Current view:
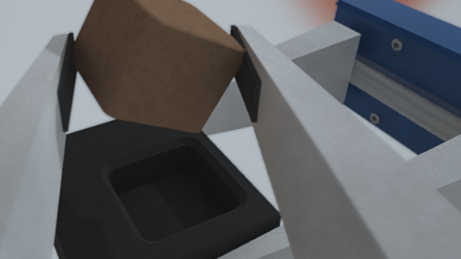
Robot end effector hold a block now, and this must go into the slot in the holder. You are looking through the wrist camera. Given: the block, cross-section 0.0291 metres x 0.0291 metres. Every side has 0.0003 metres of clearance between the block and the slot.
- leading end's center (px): [132, 93]
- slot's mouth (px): [171, 183]
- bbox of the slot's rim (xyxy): [103, 138, 245, 240]
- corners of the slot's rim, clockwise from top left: [103, 167], [190, 138], [245, 199], [146, 240]
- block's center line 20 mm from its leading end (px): [169, 24]
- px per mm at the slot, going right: 3.5
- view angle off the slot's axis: 45.6°
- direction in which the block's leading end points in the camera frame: [-0.45, 0.83, 0.33]
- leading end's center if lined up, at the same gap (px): [171, 92]
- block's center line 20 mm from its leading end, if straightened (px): [129, 20]
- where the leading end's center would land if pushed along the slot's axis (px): [137, 183]
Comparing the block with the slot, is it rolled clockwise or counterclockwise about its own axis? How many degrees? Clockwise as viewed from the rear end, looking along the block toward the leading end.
counterclockwise, 0.4°
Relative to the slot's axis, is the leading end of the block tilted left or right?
left
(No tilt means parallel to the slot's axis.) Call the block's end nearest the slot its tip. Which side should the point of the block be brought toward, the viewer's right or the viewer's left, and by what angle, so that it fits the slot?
The viewer's right, 28.4°
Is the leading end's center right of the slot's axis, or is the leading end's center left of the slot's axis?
left
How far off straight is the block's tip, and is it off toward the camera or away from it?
10.8°, toward the camera
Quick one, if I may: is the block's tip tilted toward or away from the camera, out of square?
Toward
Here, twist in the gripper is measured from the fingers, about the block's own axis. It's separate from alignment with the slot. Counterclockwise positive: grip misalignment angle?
+25.9°
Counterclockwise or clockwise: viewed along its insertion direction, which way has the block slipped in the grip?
It has slipped counterclockwise in the grip.
